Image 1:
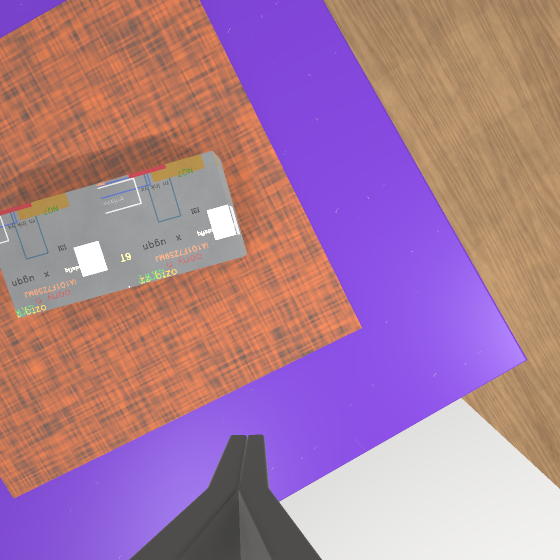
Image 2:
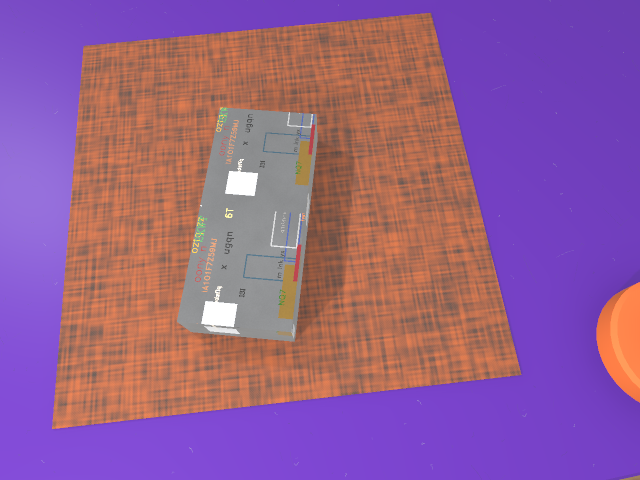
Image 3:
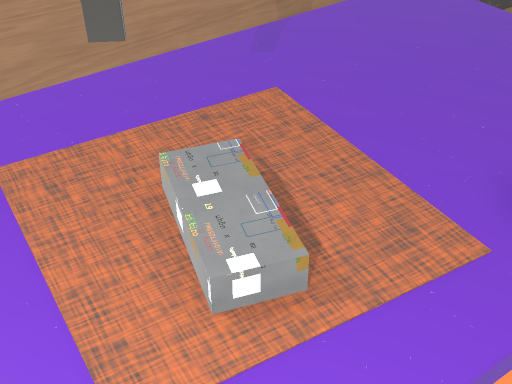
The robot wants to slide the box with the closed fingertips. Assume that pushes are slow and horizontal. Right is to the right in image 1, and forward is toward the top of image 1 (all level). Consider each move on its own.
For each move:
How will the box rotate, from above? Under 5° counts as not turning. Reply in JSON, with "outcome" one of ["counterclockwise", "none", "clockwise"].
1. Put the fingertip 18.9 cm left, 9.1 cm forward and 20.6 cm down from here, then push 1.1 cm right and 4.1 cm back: {"outcome": "counterclockwise"}
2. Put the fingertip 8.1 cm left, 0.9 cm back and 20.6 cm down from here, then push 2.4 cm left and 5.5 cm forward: {"outcome": "none"}
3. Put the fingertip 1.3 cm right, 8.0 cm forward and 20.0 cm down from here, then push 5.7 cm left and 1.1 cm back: {"outcome": "none"}
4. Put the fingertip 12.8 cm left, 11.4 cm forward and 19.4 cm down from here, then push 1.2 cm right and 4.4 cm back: {"outcome": "none"}
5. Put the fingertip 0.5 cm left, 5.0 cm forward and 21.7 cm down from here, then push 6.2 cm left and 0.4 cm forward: {"outcome": "none"}
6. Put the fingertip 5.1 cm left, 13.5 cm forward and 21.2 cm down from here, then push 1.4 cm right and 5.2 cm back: {"outcome": "clockwise"}
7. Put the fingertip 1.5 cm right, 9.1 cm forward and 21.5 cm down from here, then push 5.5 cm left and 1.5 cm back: {"outcome": "none"}
